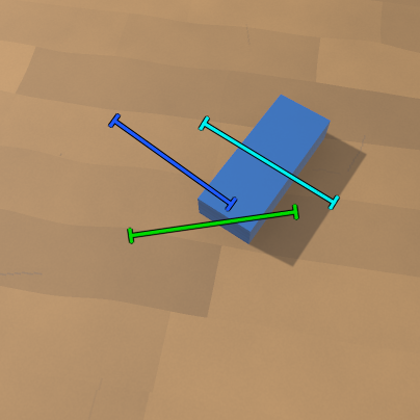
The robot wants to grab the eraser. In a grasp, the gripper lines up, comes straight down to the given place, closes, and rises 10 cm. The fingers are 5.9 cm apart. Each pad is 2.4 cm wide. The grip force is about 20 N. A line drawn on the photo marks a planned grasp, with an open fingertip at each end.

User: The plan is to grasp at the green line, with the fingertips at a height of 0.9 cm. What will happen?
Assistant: It slips out as the fingers close.
